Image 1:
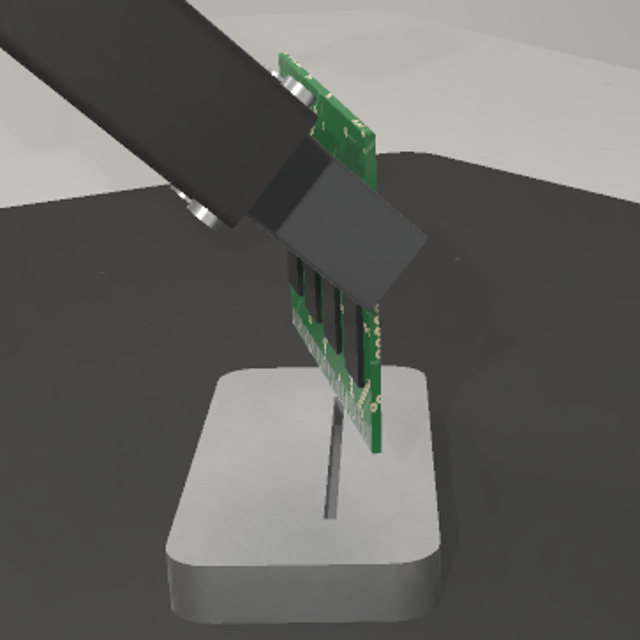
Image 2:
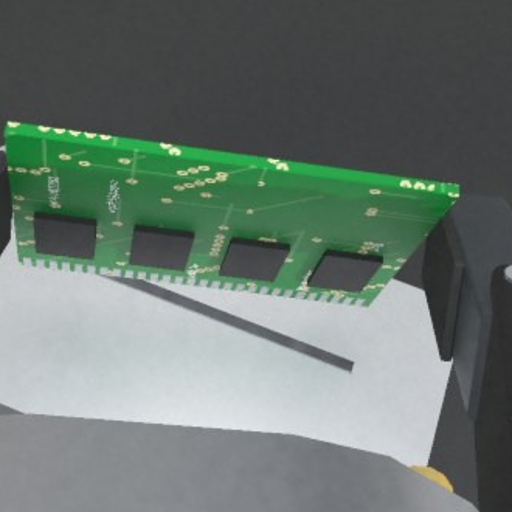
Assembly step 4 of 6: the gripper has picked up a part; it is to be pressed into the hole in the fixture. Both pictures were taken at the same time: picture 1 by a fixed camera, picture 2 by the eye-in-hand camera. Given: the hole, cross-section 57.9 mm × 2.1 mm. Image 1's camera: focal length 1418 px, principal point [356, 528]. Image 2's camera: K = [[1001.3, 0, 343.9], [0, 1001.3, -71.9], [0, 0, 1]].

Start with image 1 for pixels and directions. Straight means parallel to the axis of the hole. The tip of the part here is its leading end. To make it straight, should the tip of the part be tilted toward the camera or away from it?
The tip should be tilted 5° toward the camera.
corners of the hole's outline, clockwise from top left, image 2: [50, 243], [352, 361], [348, 372], [44, 254]
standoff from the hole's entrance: 0.0129 m
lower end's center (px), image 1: [333, 382]
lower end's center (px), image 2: [198, 281]

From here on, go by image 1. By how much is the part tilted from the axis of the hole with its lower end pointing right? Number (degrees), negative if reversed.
0
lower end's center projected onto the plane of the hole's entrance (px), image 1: [335, 451]
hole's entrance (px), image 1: [335, 451]

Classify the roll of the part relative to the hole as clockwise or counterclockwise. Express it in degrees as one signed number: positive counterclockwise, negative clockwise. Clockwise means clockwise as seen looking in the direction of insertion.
+16

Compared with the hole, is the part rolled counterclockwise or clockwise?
counterclockwise
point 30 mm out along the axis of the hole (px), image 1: [329, 286]

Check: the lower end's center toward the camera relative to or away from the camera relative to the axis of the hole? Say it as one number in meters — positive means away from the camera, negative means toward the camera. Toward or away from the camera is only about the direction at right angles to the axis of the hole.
0.0000
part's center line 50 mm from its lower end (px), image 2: [239, 159]
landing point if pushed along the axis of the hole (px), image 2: [196, 307]
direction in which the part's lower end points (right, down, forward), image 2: [-0.22, 0.58, 0.78]
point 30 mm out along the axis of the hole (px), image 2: [200, 243]
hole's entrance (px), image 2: [196, 307]
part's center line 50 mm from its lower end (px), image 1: [321, 89]
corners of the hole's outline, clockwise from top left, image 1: [334, 397], [344, 397], [336, 518], [323, 518]
